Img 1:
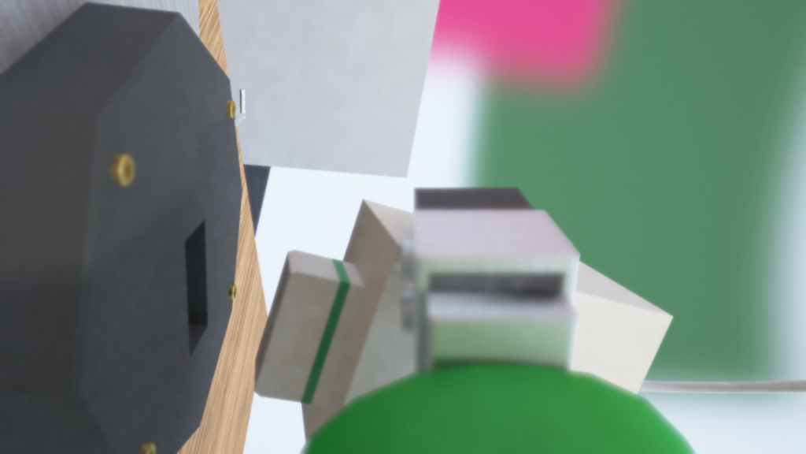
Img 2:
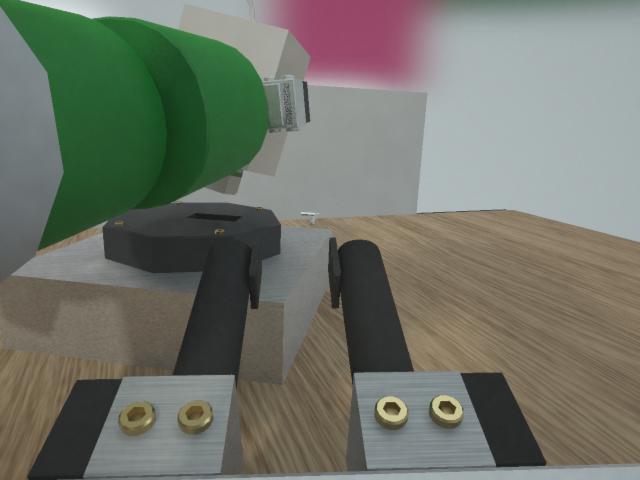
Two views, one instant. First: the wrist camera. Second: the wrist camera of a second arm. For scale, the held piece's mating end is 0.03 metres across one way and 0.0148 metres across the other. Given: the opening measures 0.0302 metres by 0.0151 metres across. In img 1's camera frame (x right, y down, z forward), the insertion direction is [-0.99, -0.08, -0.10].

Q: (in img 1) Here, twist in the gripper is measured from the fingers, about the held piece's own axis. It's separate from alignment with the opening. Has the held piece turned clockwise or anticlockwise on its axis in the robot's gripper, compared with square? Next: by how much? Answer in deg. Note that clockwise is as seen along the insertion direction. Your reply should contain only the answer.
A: clockwise, 4°

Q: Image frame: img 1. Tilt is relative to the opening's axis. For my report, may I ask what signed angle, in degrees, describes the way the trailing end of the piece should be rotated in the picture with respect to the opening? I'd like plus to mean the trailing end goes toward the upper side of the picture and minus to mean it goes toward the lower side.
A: +8°

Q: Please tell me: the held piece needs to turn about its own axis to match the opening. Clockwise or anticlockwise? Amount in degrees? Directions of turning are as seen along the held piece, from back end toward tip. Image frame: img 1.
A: anticlockwise, 6°

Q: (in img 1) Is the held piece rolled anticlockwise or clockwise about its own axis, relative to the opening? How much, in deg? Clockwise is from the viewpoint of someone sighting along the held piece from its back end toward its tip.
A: clockwise, 6°

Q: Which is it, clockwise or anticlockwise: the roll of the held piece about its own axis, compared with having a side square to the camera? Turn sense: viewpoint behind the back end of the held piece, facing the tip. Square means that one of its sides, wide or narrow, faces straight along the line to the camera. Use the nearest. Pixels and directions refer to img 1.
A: anticlockwise

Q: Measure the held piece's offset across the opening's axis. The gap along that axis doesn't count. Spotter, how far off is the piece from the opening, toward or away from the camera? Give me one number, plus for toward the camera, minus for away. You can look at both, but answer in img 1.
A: +9.6 mm

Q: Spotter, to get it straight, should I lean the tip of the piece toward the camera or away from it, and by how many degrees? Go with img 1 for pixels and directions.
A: Away from the camera, 15°
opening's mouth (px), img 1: [197, 287]
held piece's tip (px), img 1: [271, 319]
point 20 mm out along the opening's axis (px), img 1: [281, 292]
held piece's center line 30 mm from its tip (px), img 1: [393, 343]
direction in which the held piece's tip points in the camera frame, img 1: [-0.91, -0.25, -0.32]
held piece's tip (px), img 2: [207, 186]
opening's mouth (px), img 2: [214, 217]
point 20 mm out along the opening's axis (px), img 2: [213, 183]
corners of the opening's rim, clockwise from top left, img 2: [184, 217], [196, 213], [243, 216], [234, 221]
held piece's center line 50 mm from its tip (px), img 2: [232, 98]
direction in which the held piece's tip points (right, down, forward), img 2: [-0.30, 0.94, 0.13]
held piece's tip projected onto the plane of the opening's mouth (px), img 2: [207, 221]
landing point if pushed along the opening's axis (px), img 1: [181, 314]
